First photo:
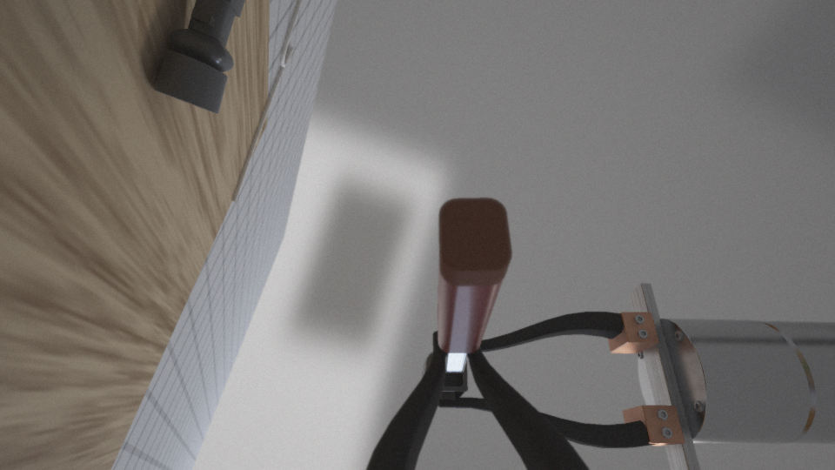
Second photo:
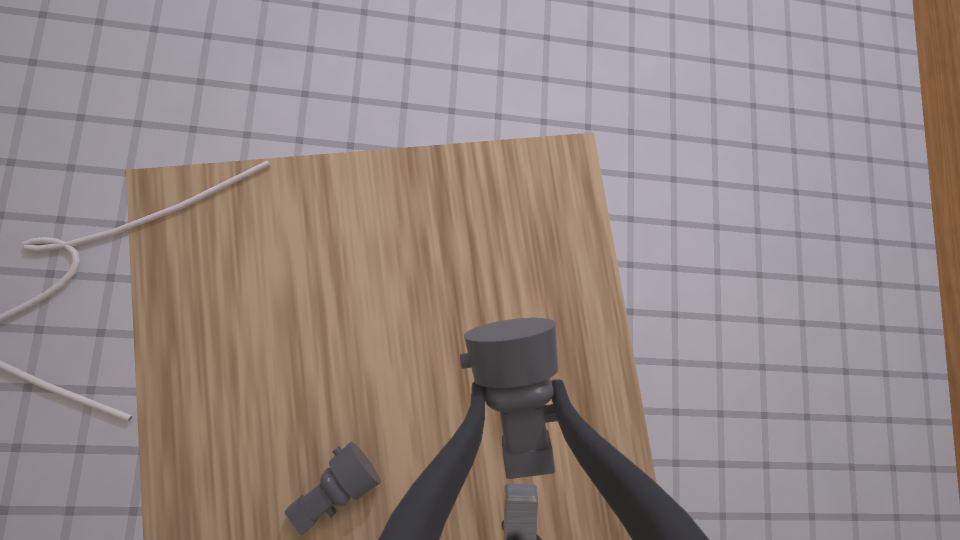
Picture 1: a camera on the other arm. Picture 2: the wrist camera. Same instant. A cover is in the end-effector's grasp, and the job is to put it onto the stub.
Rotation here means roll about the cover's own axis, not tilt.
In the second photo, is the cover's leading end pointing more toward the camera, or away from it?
Away
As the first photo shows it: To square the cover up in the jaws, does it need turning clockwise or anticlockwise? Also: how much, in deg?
1° clockwise
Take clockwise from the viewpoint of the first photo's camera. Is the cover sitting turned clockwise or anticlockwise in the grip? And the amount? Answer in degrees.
1° anticlockwise
